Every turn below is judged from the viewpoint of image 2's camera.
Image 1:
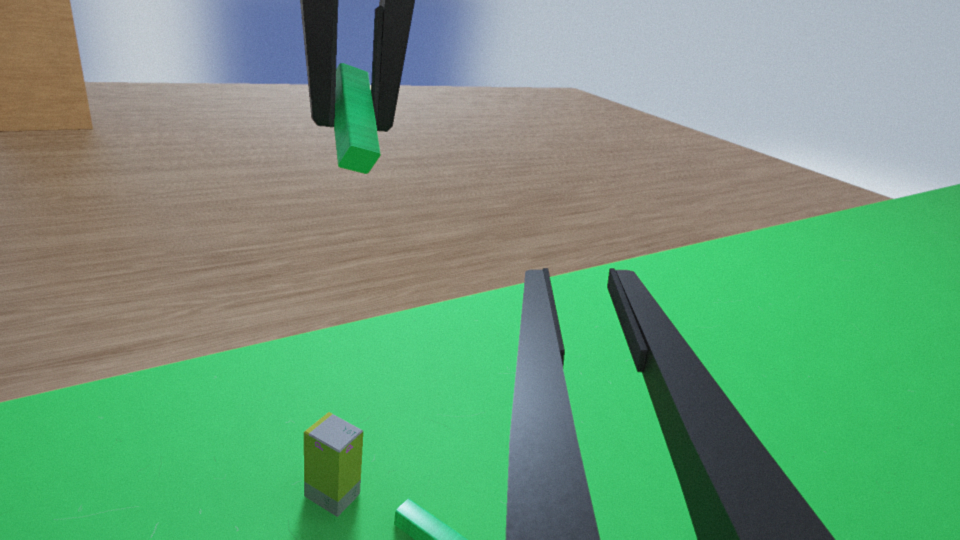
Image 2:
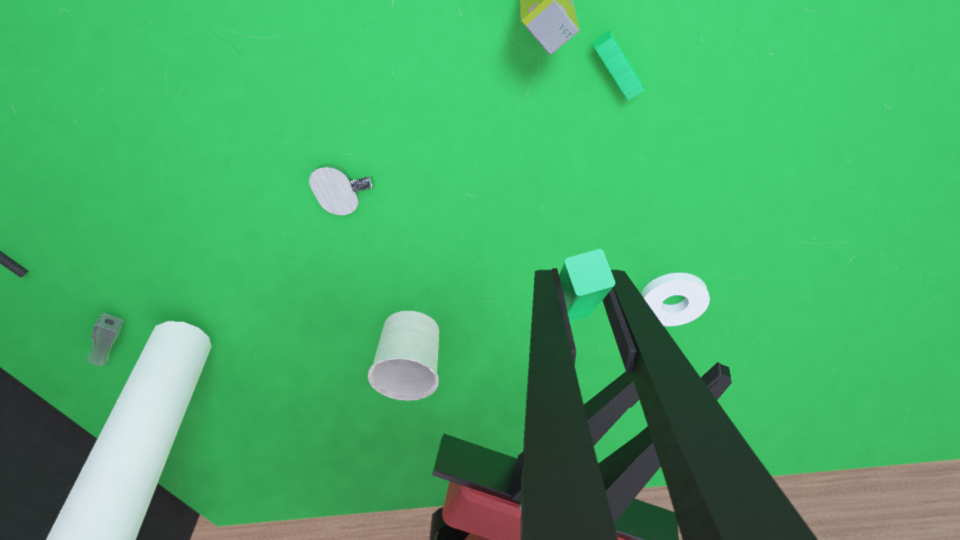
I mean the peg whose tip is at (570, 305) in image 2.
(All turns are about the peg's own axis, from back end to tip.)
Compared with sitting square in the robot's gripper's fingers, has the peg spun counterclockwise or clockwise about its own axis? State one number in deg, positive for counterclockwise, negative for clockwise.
16
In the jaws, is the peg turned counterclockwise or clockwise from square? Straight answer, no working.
Counterclockwise
